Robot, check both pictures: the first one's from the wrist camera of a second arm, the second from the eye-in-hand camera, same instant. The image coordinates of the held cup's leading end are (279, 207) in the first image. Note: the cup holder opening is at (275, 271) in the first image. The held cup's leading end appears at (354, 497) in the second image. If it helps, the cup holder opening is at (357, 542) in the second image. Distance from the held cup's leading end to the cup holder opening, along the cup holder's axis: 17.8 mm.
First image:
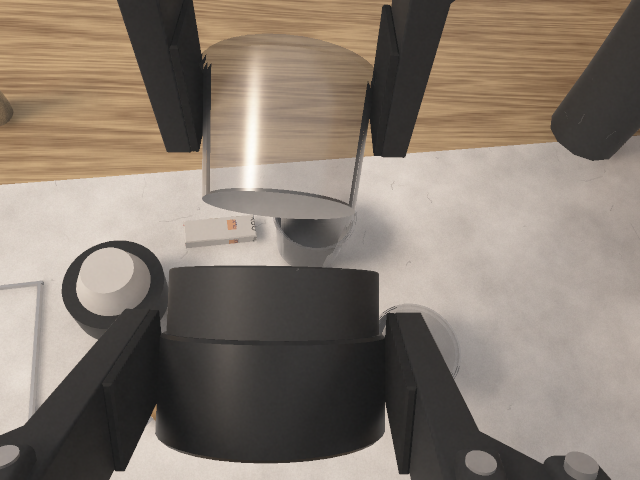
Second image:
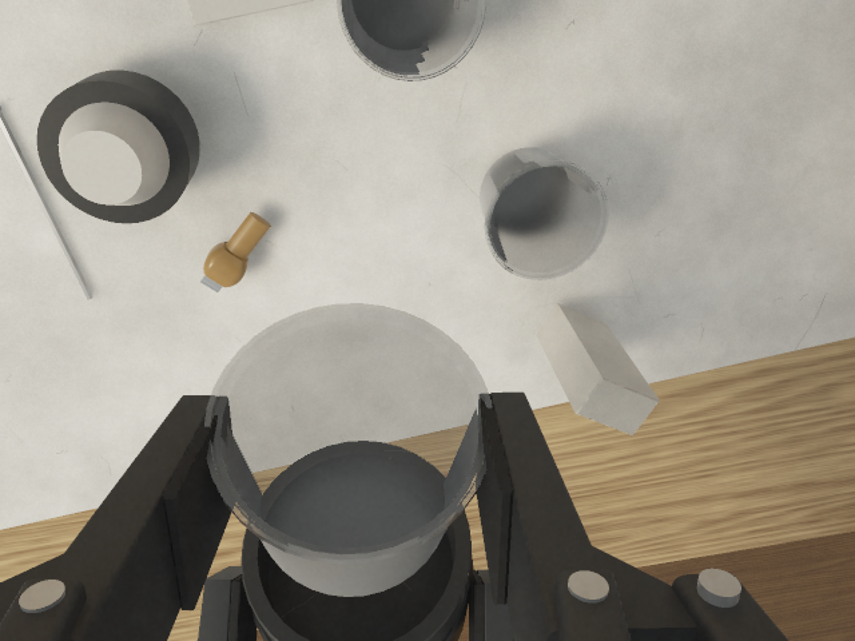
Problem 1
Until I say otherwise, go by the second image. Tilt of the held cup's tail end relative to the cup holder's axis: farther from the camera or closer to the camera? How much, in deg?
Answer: Closer, 1°

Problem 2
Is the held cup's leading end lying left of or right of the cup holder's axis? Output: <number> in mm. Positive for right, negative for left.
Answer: +1.1

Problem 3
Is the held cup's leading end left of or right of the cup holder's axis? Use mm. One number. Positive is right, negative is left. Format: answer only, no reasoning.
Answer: +1.1

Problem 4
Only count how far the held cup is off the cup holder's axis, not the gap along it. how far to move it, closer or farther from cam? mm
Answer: closer, 3.5 mm

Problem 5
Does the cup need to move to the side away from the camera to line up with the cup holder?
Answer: No

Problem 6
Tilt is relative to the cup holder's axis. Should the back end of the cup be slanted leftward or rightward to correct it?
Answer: It should be slanted leftward.

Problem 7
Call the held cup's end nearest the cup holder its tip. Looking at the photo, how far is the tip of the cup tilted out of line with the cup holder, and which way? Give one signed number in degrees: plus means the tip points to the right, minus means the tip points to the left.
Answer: -3°
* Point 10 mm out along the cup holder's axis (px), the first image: (276, 233)
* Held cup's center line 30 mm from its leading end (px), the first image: (288, 101)
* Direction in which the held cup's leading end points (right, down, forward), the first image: [-0.07, 0.99, -0.10]
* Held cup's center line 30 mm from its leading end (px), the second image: (352, 432)
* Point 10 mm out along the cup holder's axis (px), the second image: (354, 527)
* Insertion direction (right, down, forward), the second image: [-0.02, 0.61, 0.79]
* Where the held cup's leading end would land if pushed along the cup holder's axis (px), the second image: (359, 527)
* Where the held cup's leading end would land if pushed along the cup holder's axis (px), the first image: (277, 272)

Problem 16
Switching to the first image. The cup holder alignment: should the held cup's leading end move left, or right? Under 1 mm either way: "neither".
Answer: neither
